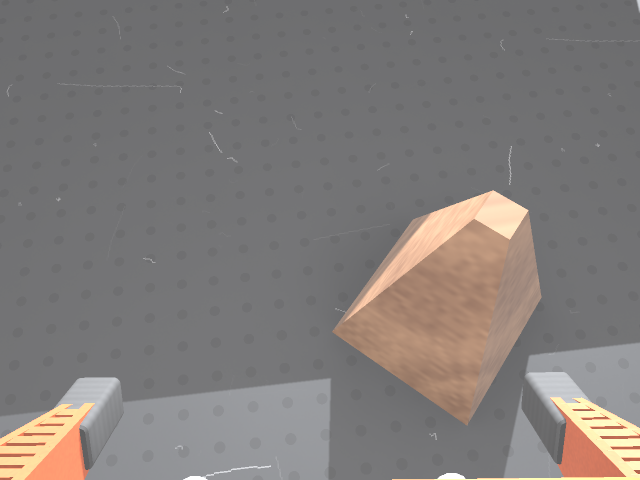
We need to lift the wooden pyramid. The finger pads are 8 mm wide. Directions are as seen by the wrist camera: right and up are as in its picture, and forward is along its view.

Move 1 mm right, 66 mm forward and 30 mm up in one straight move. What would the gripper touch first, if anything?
The wooden pyramid

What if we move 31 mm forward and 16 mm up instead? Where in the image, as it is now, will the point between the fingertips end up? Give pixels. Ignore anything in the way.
(322, 312)

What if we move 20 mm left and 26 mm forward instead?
(250, 368)
